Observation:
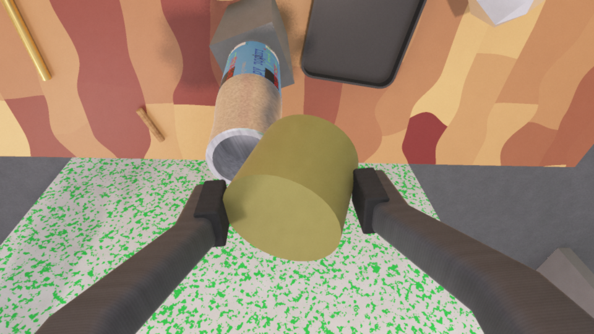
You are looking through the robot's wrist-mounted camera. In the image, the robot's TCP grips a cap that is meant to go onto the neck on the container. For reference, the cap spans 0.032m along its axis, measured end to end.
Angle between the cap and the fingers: 22°
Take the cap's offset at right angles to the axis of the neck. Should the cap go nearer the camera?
No
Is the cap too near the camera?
Yes
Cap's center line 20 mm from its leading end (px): x=291, y=195
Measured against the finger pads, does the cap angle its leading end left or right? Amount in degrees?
21° right
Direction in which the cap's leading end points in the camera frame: [0.29, -0.62, 0.73]
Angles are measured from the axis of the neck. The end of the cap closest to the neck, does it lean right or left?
It leans right.
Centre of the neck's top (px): x=243, y=160
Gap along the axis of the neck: 12.6 mm
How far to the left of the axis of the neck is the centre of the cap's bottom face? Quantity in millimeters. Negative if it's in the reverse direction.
-24.9
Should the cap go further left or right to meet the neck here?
left
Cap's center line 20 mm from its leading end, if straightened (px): x=314, y=196
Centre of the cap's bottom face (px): x=308, y=157
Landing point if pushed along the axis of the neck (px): x=305, y=138
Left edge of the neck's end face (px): x=207, y=161
